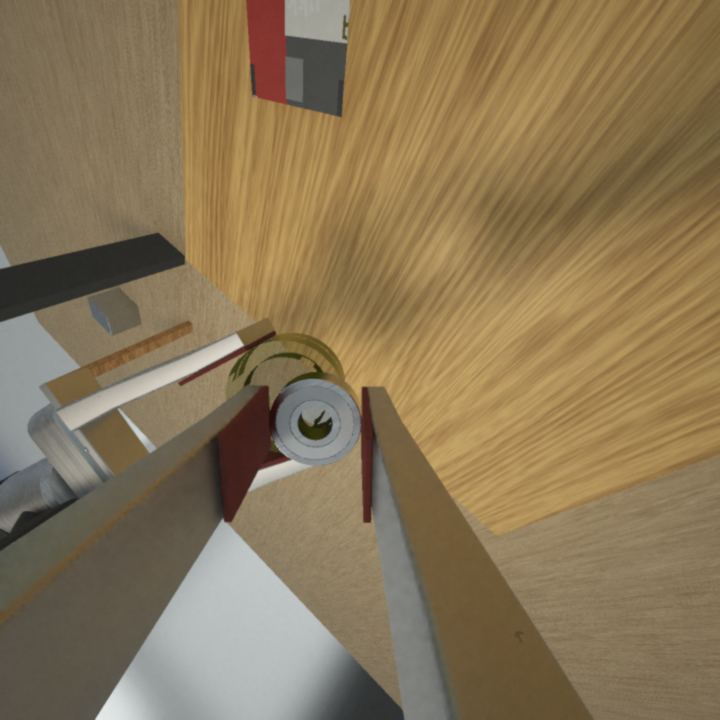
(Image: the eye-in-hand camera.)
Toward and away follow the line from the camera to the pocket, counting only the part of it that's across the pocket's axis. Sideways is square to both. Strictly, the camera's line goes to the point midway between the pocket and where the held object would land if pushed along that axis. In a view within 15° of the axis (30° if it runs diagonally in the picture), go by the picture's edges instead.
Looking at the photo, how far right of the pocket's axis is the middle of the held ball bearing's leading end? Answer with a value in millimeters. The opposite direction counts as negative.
14.3
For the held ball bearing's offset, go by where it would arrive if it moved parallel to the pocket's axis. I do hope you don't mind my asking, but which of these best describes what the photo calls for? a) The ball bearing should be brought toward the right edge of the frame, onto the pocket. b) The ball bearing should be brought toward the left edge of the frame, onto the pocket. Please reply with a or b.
b
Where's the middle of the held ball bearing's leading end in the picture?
(318, 413)
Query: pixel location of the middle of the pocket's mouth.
(284, 398)
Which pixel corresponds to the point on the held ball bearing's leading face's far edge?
(301, 449)
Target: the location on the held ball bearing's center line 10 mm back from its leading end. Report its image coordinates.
(315, 423)
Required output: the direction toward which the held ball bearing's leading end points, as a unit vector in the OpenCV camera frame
[-0.01, -0.21, 0.98]
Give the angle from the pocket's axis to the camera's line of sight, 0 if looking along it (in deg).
22°
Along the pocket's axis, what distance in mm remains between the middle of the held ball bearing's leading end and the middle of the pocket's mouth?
4.9 mm
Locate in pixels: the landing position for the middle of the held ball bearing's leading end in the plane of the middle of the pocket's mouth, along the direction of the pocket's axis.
(319, 408)
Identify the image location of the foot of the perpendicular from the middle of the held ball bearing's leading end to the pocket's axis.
(282, 403)
